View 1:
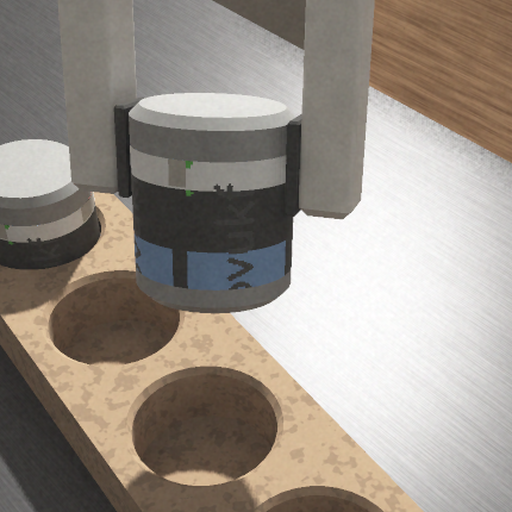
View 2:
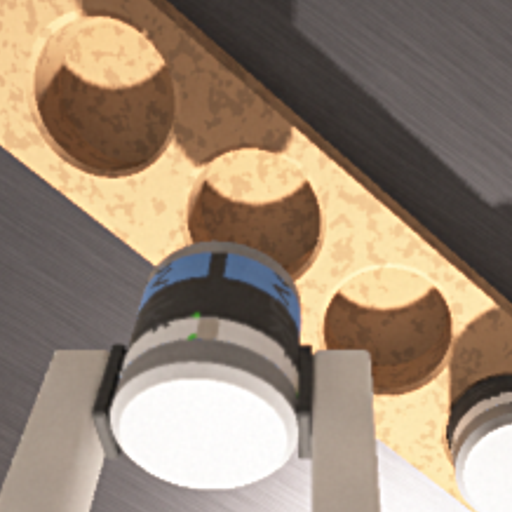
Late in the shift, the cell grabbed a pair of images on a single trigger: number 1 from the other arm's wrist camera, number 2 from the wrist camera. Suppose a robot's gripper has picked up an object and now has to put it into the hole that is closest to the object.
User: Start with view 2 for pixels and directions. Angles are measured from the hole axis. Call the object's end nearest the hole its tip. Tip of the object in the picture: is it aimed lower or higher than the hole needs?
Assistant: higher
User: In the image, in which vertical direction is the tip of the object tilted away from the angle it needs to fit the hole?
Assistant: Up
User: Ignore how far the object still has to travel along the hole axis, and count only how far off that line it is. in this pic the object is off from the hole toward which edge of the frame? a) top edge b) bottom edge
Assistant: b
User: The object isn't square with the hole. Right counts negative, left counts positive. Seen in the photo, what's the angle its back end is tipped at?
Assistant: -5°
